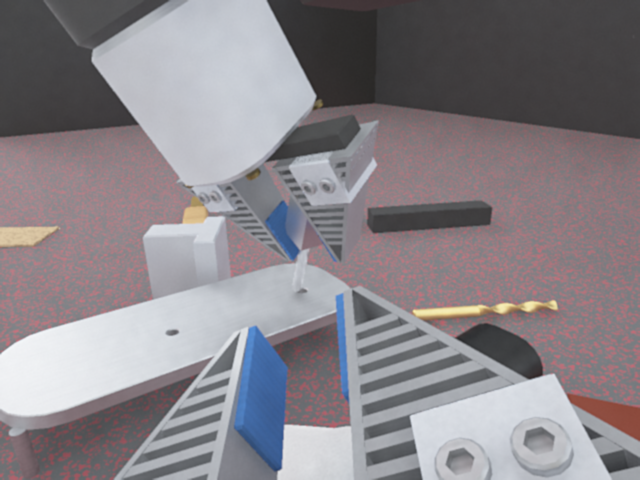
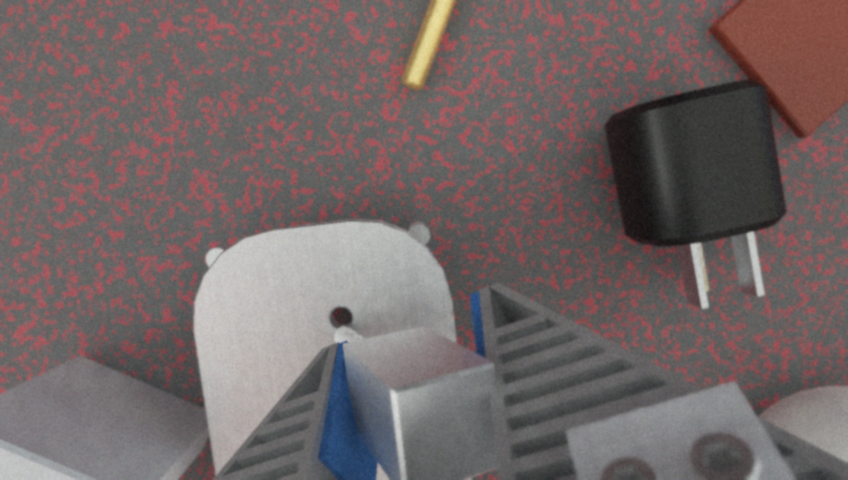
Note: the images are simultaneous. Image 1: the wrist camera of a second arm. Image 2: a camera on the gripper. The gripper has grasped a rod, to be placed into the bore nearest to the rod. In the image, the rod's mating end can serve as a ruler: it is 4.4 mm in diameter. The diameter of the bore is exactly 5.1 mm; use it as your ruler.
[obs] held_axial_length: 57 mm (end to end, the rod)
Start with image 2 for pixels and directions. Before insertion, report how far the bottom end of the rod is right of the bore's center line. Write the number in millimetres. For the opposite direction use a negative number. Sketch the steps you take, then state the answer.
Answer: Tip at (341, 333), bore at (341, 318)
Gap along the axis ≈ 0.4 mm
Pushed straight in, it lands at (341, 333)
Its miss has a component of 0.6 px right
Scale that way ≈ 4.6 px/mm
Offset = 0.6 / 4.6 = 0.1 mm
=> 0.1
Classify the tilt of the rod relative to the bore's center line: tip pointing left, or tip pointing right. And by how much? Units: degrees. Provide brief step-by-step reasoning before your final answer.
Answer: Tip at (341, 333)
50 mm back along its center line: (429, 411)
If it were straight, that would be at (292, 430)
The difference has a component of 134.9 px right
At about 7.71 px/mm, that's 134.9 / 7.71 = 17.5 mm
Its rear end leans asin(17.5 / 50) = 20° that way, so its tip points left
=> left, 20 deg
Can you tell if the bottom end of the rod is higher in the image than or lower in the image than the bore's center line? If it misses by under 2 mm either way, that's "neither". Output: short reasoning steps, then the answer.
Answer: Tip at (341, 333), bore at (341, 318)
Gap along the axis ≈ 0.4 mm
Pushed straight in, it lands at (341, 333)
Its miss has a component of 14.5 px down in the image
Scale that way ≈ 4.52 px/mm
Offset = 14.5 / 4.52 = 3.2 mm
=> lower
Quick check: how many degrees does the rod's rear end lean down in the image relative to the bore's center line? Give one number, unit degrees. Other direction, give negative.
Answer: -1
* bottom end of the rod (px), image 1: (296, 291)
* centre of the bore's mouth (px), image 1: (302, 290)
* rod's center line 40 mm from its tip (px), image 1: (308, 224)
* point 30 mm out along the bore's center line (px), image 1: (300, 230)
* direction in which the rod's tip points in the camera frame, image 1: [-0.15, 0.76, 0.64]
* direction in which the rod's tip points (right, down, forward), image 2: [-0.37, -0.05, 0.93]
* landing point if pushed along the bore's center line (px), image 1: (296, 292)
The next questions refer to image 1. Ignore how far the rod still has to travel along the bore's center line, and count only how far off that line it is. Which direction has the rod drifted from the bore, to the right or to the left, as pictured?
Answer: It has drifted to the left.
